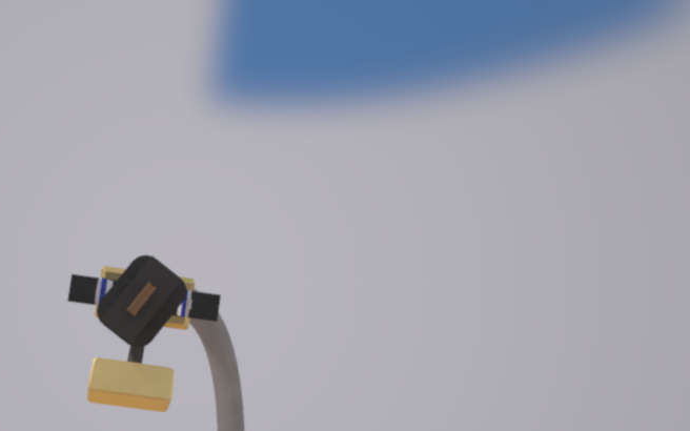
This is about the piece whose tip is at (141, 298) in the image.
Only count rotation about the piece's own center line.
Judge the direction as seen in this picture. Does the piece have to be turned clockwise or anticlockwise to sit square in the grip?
Anticlockwise
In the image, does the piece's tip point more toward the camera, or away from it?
Toward
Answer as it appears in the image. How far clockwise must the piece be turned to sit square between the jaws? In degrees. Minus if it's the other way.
-30.5
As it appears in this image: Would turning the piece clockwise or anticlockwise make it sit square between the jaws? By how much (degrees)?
Anticlockwise, 30.5 degrees
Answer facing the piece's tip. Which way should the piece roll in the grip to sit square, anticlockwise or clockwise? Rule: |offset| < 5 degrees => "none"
Anticlockwise
